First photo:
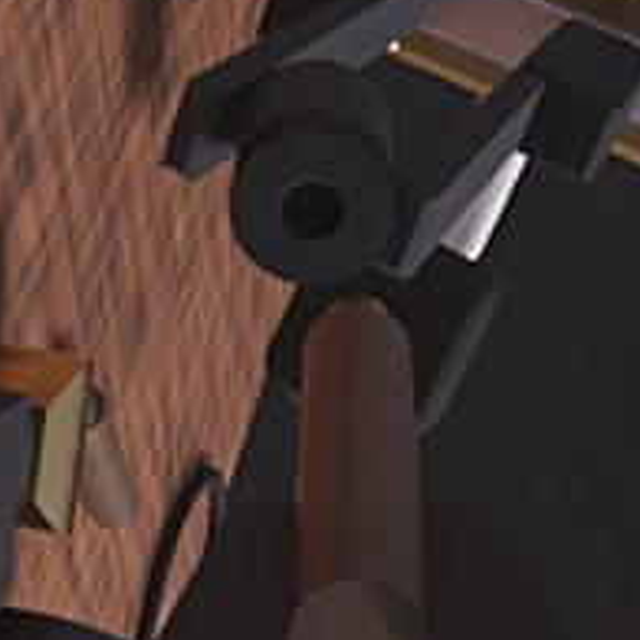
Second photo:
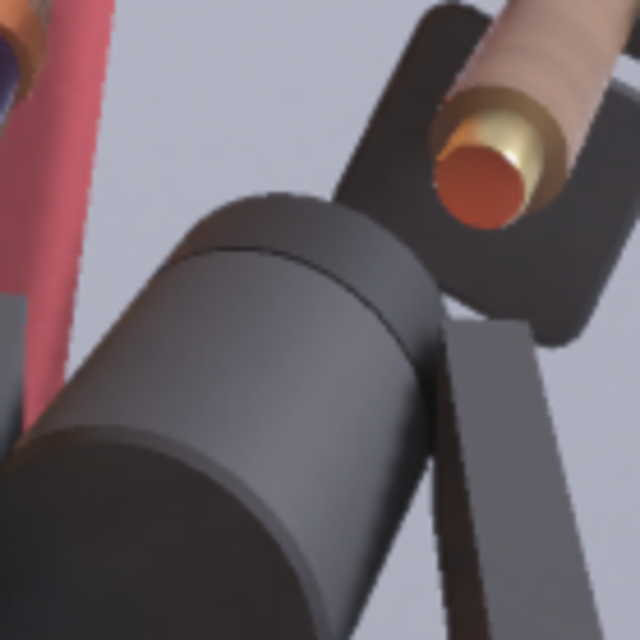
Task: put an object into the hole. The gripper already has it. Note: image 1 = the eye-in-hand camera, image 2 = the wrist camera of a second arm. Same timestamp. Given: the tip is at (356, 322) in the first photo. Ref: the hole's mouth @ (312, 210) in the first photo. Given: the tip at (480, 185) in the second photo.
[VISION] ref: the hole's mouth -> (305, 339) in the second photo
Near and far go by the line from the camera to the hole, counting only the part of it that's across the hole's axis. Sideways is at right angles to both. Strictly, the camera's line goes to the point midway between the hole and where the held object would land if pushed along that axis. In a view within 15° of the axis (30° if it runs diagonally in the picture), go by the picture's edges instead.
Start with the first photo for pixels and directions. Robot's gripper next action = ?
Shift the object 5 mm left and 2 mm towards the camera. Then slide it straight in.
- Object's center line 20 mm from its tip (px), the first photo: (358, 436)
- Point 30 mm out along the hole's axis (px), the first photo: (305, 348)
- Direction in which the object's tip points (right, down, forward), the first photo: [0.01, -0.42, 0.91]
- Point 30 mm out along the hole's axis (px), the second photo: (437, 123)
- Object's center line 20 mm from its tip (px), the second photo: (541, 69)
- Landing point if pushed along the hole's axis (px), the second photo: (393, 352)
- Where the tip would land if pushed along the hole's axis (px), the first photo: (355, 229)
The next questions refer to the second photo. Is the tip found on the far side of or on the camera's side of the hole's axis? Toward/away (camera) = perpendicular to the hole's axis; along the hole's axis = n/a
Camera's side
